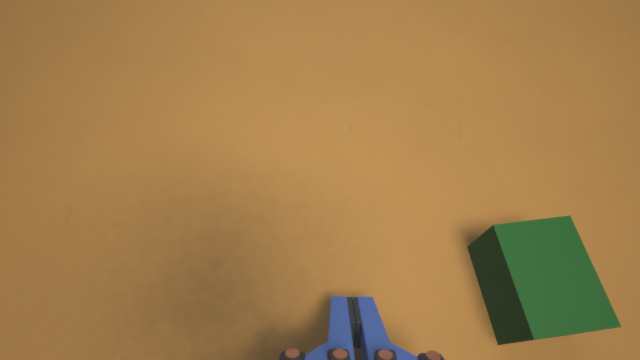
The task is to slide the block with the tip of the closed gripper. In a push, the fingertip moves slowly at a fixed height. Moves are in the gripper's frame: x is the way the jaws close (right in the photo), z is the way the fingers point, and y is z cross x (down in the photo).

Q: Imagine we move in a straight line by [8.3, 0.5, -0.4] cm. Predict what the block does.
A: It slides, and turns counterclockwise by about 50° (seen from above).
